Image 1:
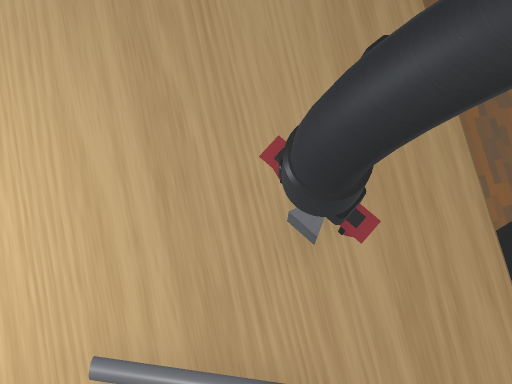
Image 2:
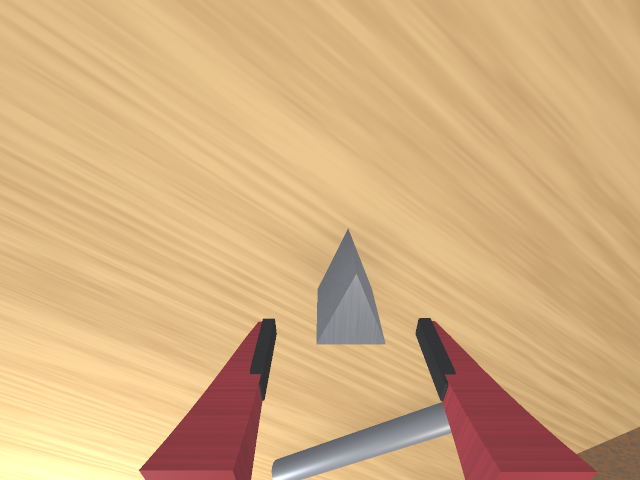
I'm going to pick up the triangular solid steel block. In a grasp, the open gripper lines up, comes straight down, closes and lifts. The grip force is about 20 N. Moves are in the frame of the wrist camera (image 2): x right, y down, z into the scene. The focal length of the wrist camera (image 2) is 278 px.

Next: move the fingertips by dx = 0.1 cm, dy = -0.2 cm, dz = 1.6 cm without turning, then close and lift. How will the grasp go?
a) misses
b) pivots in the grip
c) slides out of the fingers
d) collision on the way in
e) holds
e

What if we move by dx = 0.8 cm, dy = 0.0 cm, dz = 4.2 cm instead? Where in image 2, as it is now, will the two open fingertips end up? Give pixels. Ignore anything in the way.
(301, 304) and (405, 304)

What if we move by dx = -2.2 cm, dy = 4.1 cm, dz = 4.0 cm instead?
(249, 374) and (354, 374)
